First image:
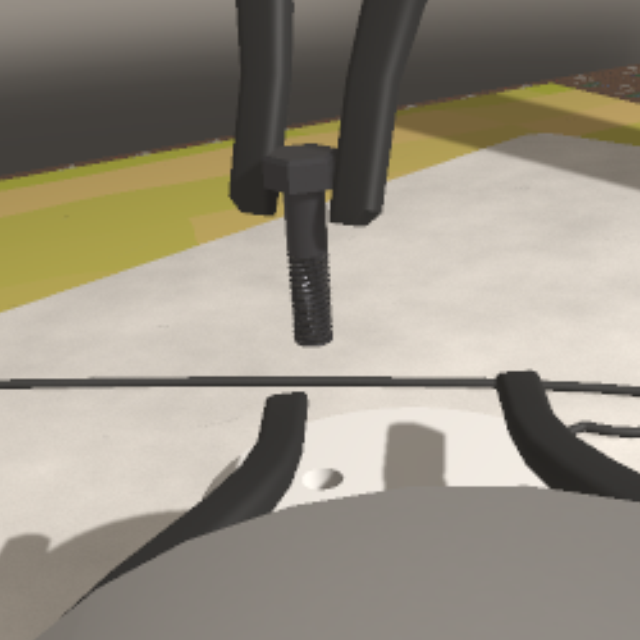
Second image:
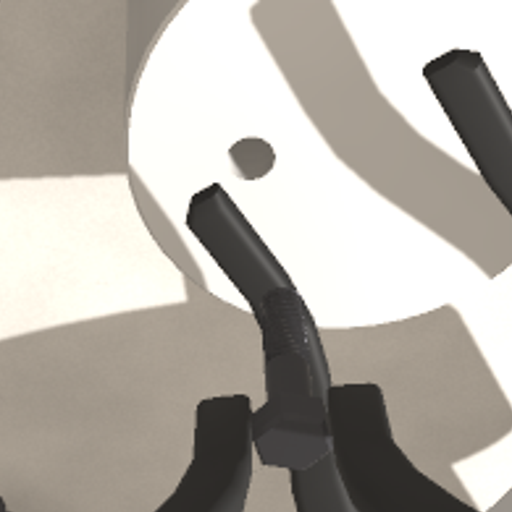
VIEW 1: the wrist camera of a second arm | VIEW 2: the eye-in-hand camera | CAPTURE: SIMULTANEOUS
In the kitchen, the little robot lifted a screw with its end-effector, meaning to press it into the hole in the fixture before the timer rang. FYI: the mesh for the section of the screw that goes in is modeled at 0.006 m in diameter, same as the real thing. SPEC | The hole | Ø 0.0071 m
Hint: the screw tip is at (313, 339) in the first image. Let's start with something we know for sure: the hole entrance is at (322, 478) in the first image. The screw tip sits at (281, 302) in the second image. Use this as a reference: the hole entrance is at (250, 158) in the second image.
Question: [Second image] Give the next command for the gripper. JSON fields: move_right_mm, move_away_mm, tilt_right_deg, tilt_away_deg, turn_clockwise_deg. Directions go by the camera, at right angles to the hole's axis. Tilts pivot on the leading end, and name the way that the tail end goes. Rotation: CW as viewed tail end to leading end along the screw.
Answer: {"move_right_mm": -2.8, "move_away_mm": -4.4, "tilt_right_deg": 0, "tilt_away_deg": 0, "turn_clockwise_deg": 0}
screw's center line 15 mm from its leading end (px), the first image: (307, 239)
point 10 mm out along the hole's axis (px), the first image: (319, 425)
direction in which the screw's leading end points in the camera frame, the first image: [0.06, 0.82, 0.57]
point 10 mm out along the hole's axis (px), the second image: (253, 201)
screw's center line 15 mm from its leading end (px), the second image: (287, 379)
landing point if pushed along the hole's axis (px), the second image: (272, 182)
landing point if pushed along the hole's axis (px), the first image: (323, 494)
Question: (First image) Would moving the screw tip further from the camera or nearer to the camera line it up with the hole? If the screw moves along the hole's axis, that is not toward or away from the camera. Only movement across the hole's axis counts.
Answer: further
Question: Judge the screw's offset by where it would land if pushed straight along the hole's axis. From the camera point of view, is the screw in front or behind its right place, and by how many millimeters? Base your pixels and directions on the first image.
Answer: In front, 5.2 mm
